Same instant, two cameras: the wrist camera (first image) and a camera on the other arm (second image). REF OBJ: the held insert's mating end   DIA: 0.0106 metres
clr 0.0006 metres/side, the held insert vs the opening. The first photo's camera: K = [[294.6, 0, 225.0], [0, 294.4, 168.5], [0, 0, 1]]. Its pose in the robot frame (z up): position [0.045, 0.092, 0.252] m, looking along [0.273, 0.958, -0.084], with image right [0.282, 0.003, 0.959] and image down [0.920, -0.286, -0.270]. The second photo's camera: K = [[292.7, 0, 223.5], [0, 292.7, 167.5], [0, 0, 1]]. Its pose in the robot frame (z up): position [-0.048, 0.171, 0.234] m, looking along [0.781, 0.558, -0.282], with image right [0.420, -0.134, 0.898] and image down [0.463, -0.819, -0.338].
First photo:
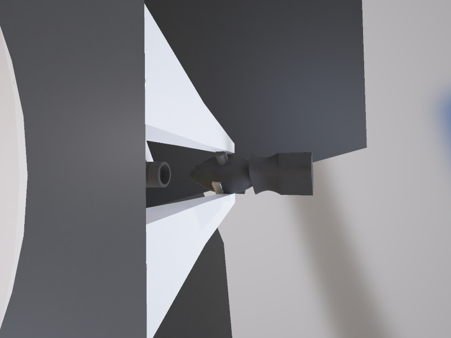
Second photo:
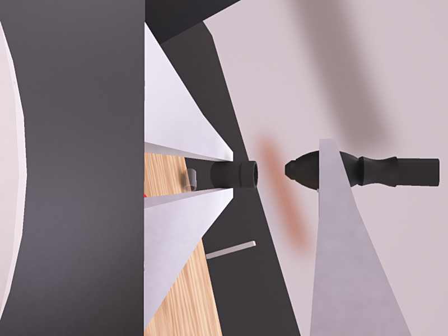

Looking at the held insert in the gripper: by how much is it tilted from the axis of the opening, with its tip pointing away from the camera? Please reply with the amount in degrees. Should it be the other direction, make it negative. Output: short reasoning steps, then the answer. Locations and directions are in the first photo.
If it were straight, the held insert would be seen about 66° from end-on
It's seen about 64° from end-on
Its rear end leans 66 - 64 = 2° closer to the camera, so its tip points farther from the camera
Final answer: 2

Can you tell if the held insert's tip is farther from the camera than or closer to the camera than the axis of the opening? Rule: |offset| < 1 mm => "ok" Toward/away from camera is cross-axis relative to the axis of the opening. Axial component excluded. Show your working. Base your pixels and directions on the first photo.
The first photo: tip at (192, 174), opening at (164, 174)
The second photo: tip at (285, 169), opening at (255, 174)
Let g be the gap along the axis, d the offset away from the first photo's camera, and s the offset downward in the first photo
s ≈ 0.1 mm
In the first photo it looks 15.4 mm out along the axis: 0.87 g + 0.48 d = 15.4
In the second photo it looks -2.6 mm across the axis (down is positive): -0.67 d + 0.75 s = -2.6
Solving: g = 15.5 mm, d = 4.0 mm
Final answer: farther
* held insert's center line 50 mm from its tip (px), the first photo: (278, 174)
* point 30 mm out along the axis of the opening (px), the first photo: (213, 173)
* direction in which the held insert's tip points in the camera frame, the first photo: [-0.94, 0.01, 0.33]
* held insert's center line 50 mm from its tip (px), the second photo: (389, 171)
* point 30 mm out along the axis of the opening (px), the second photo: (313, 174)
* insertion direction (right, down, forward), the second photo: [-0.96, 0.01, 0.28]
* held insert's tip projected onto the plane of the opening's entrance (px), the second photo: (256, 170)
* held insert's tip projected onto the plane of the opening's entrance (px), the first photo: (168, 174)

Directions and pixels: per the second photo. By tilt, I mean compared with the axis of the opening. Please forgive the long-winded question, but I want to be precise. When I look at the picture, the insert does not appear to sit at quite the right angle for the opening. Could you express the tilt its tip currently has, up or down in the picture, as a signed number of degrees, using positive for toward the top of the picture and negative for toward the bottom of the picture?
+2°

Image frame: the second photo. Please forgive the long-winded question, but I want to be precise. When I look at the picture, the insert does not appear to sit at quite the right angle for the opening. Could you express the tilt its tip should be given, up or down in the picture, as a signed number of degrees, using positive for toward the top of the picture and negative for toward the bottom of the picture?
-2°

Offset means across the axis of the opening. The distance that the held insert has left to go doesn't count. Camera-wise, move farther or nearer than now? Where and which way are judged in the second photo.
Nearer

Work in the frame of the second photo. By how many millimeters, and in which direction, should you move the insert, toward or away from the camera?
3.0 mm toward the camera
